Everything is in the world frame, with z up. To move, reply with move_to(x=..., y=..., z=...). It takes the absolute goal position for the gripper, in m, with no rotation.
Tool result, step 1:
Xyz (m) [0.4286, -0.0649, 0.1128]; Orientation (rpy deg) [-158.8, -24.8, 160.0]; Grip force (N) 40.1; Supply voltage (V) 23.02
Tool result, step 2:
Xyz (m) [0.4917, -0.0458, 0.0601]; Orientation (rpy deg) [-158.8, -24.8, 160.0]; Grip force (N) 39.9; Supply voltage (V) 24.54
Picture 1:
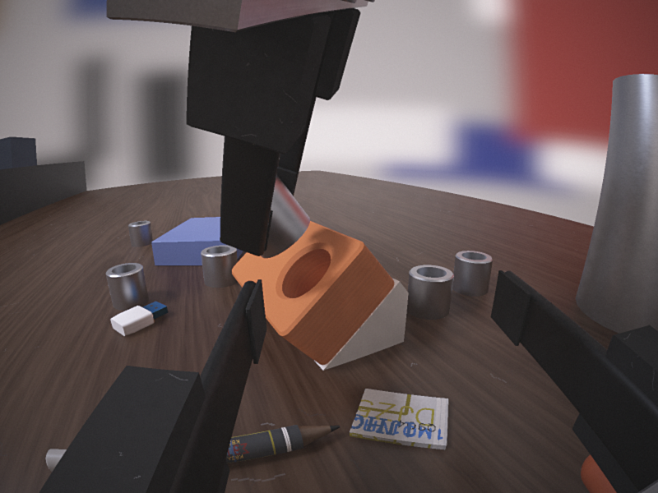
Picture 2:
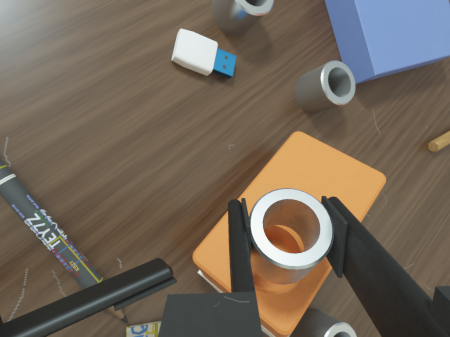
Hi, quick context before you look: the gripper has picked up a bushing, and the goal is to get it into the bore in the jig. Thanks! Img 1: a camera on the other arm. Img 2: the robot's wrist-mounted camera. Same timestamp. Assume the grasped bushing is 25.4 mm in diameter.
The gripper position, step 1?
[0.4286, -0.0649, 0.1128]
